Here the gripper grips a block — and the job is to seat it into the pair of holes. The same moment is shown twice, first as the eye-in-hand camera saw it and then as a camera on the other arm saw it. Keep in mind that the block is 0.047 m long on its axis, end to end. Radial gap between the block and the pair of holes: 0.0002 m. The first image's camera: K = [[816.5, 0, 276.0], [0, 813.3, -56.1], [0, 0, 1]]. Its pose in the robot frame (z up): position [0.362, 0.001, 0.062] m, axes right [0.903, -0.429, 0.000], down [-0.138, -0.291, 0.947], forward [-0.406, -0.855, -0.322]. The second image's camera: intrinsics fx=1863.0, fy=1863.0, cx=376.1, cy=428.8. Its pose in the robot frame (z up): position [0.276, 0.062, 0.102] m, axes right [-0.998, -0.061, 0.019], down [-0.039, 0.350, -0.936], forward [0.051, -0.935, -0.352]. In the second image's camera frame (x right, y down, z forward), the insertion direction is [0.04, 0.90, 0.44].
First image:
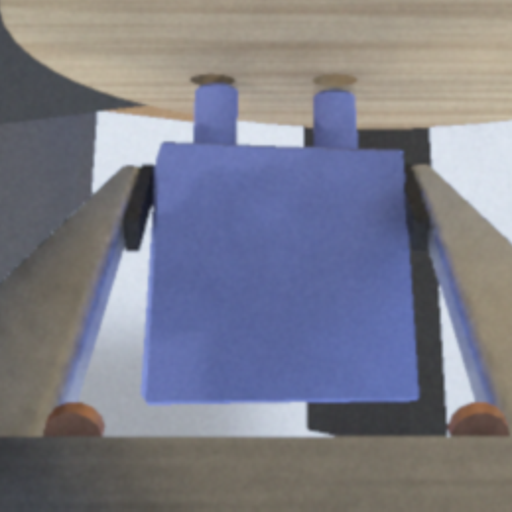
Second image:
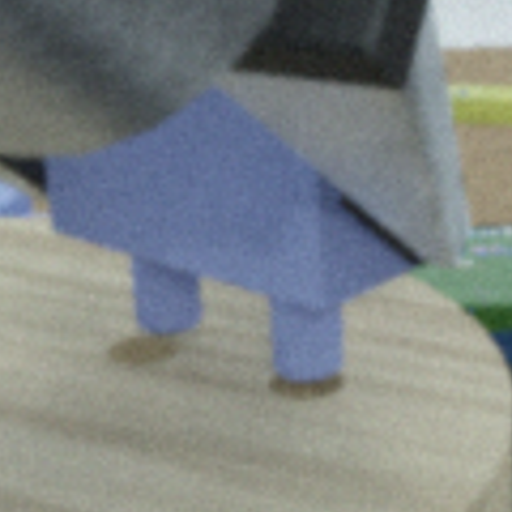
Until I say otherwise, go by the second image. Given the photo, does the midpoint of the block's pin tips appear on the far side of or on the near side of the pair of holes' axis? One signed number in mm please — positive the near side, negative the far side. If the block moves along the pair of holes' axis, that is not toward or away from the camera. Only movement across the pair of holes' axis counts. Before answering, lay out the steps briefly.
The second image: leading end at (237, 345), pair of holes at (222, 366)
The first image: leading end at (276, 91), pair of holes at (273, 80)
Let g be the gap along the axis, d the offset away from the second image's camera, and s the offset to the right in the second image
s ≈ 1.7 mm
In the second image it looks 2.1 mm out along the axis: 0.91 g + 0.41 d = 2.1
In the first image it looks 0.4 mm across the axis (right is positive): 0.57 d - 0.82 s = 0.4
Solving: g = 0.9 mm, d = 3.1 mm
=> -3.1
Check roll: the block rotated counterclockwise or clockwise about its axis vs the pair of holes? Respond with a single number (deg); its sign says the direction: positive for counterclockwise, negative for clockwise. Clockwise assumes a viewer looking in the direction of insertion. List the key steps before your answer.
Across its leading end, its midline runs from (214, 356) to (260, 334)
Matched to the pair of holes, that would run from (219, 357) to (255, 333)
So it's rolled about 11° clockwise
=> -11
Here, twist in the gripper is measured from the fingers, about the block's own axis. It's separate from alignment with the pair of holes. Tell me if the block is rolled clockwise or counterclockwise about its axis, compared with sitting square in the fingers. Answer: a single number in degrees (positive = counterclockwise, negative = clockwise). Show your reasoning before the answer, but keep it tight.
Across its leading end, its midline runs from (214, 356) to (260, 334)
Square in the fingers, that would run from (219, 357) to (255, 333)
So it's rolled about 11° clockwise
=> -11
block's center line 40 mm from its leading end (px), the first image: (276, 349)
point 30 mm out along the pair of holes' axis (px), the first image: (273, 270)
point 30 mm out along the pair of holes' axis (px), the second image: (200, 88)
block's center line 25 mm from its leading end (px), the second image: (220, 118)
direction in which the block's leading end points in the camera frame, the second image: [0.04, 0.90, 0.44]
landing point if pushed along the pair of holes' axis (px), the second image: (238, 352)
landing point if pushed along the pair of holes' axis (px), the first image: (276, 86)
